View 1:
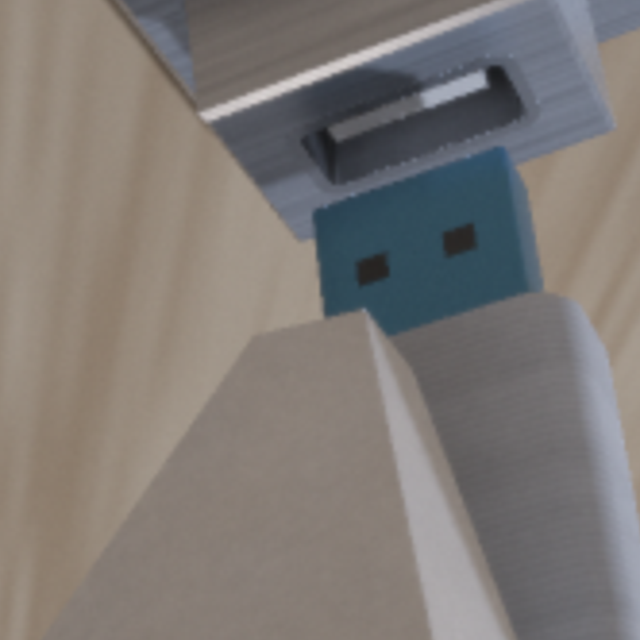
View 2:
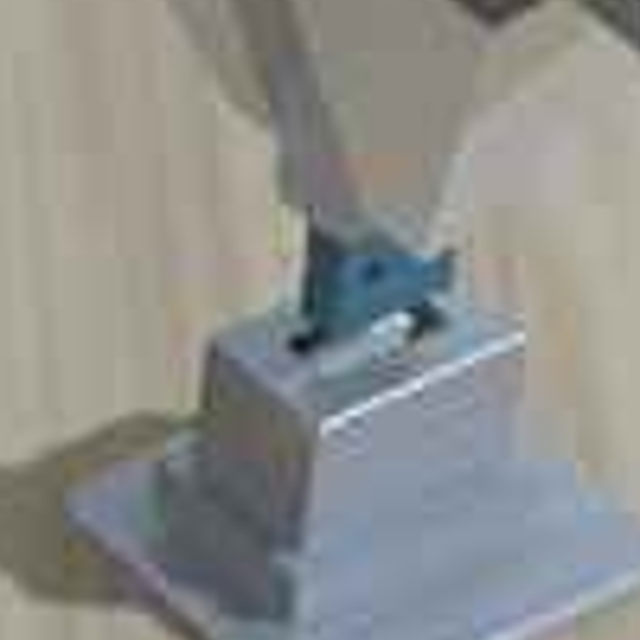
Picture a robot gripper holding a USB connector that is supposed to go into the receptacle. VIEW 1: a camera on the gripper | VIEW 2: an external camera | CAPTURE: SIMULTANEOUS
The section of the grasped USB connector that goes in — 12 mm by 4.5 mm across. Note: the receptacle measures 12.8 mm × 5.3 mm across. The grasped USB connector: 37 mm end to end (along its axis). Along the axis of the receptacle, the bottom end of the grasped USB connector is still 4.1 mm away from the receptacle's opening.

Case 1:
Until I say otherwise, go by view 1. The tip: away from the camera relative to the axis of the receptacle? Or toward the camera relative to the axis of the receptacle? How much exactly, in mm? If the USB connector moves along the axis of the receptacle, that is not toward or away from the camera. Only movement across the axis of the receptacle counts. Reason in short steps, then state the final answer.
View 1: tip at (419, 197), receptacle at (414, 126)
View 2: tip at (375, 302), receptacle at (367, 333)
Let g be the gap along the axis, d the offset away from view 1's camera, and s the offset to the right in view 1
s ≈ -0.4 mm
In view 1 it looks 4.0 mm out along the axis: 0.77 g + 0.64 d = 4.0
In view 2 it looks 2.4 mm out along the axis: 0.78 g - 0.54 d + 0.31 s = 2.4
Solving: g = 4.1 mm, d = 1.3 mm
So: 1.3 mm away
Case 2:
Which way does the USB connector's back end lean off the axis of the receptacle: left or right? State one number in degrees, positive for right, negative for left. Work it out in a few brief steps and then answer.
Tip at (419, 197)
10 mm back along its center line: (439, 338)
If it were straight, that would be at (443, 338)
The difference has a component of 4.6 px left
At about 17.85 px/mm, that's 4.6 / 17.85 = 0.3 mm
Its back end leans asin(0.3 / 10) = 2° that way, so its tip points right
So: -2
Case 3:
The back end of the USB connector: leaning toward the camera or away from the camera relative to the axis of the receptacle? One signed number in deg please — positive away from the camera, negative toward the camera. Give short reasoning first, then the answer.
If it were straight, the USB connector would be seen about 52° from end-on
It's seen about 51° from end-on
Its back end leans 52 - 51 = 1° toward the camera, so its tip points away from the camera
So: -1
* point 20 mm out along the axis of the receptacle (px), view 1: (464, 413)
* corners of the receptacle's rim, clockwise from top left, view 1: (296, 137), (501, 61), (530, 116), (333, 187)
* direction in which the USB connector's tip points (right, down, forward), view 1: [-0.12, -0.89, 0.45]
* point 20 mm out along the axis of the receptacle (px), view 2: (396, 129)
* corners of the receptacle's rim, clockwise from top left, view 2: (282, 343), (408, 287), (452, 322), (326, 379)
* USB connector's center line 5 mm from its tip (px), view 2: (380, 252)
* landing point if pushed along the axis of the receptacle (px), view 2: (369, 344)
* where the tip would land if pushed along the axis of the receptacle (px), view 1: (409, 142)
